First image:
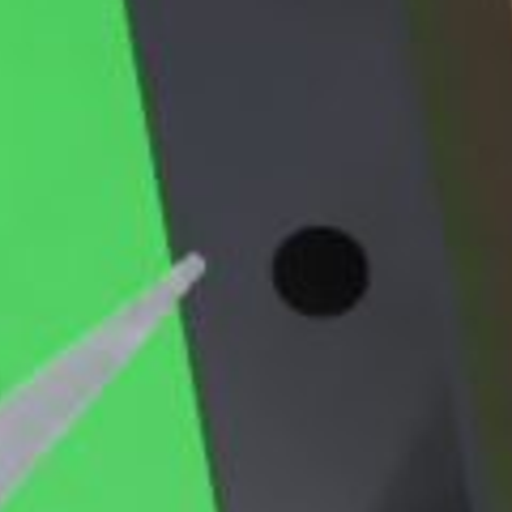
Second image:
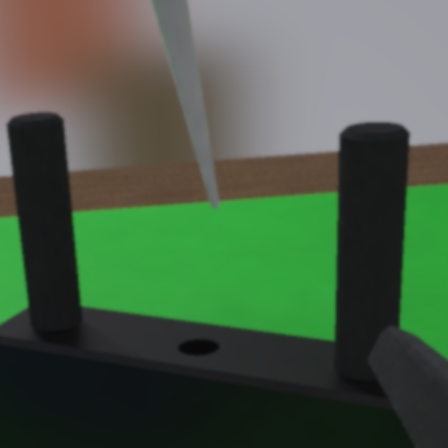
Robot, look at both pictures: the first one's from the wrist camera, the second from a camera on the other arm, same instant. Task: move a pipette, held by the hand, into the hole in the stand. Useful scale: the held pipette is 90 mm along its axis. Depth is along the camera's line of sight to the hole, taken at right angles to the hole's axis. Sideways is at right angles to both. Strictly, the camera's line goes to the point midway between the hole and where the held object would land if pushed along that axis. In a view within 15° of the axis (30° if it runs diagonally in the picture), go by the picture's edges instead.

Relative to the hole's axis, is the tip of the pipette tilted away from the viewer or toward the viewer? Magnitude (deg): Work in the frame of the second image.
Toward, 23 deg

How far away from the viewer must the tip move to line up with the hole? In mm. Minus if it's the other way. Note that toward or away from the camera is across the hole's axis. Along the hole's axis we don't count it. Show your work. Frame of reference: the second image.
The second image: tip at [215, 207], hole at [198, 347]
The first image: tip at [196, 263], hole at [319, 272]
Let g be the gap along the axis, d the offset away from the second image's camera, and s the offset to the right in the second image
s ≈ 4.2 mm
In the second image it looks 25.3 mm out along the axis: 0.92 g + 0.4 d = 25.3
In the first image it looks 7.6 mm out along the axis: 0.28 g + 0.95 d + 0.16 s = 7.6
Solving: g = 27.9 mm, d = -0.9 mm
=> 0.9

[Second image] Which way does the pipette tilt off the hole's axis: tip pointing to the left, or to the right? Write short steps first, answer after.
Tip at [215, 207]
30 mm back along its center line: [179, 47]
If it were straight, that would be at [210, 35]
The difference has a component of 31.2 px to the left
At about 5.7 px/mm, that's 31.2 / 5.7 = 5.5 mm
Its tail end leans asin(5.5 / 30) = 11° that way, so its tip points to the right
=> Right
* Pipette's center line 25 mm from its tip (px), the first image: [15, 431]
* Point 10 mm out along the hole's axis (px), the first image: [287, 286]
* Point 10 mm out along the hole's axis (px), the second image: [196, 299]
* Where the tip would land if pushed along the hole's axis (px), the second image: [220, 348]
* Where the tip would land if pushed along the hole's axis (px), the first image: [299, 226]
